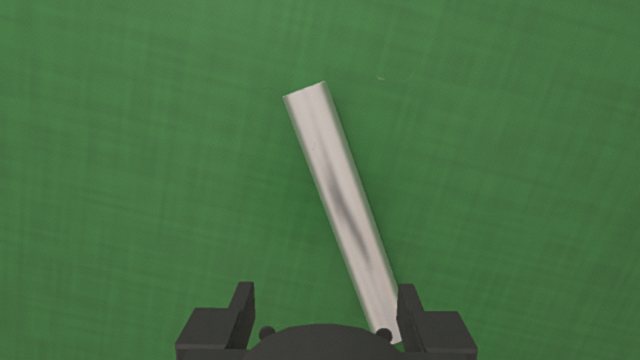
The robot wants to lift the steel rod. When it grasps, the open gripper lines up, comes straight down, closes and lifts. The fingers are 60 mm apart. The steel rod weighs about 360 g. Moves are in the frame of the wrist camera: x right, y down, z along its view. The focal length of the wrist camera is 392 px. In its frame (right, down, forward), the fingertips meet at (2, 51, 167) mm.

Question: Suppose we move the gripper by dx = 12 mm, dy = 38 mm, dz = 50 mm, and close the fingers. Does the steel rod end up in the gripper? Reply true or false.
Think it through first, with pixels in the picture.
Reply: Open fingertips: (291, 339) and (400, 341)
Their height above the table: 6 mm
Way in: clear.
The fingers overlap it by 14 mm from their tips.
They only catch its edge, so the first finger pushes it aside.
Answer: false
